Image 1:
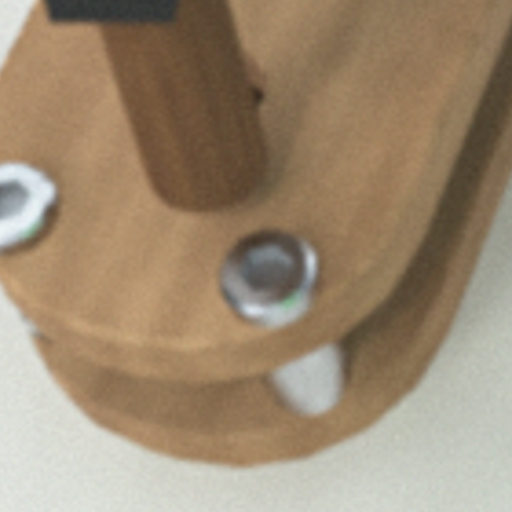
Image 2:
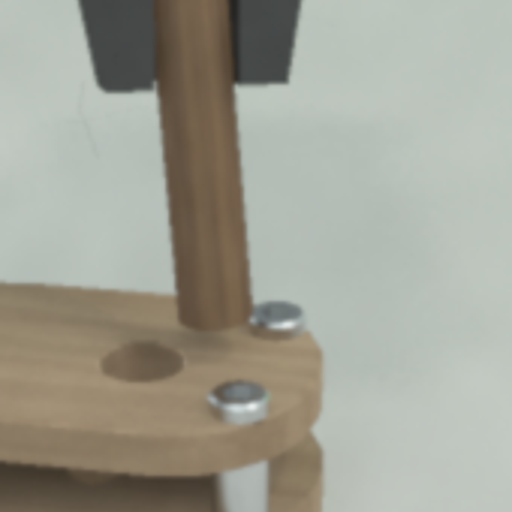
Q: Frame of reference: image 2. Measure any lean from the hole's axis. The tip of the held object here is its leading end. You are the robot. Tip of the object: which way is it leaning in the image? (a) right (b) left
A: a
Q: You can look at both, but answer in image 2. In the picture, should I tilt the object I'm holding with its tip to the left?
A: Yes
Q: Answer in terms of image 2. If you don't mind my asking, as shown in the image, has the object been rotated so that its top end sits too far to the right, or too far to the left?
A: Its top end sits 3° too far to the left.
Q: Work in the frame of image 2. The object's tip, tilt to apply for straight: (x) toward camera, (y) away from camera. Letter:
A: y
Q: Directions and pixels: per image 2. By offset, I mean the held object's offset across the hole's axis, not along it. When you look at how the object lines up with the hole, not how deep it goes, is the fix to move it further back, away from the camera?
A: No
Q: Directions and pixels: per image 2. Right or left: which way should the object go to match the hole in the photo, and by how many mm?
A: Left, 7 mm
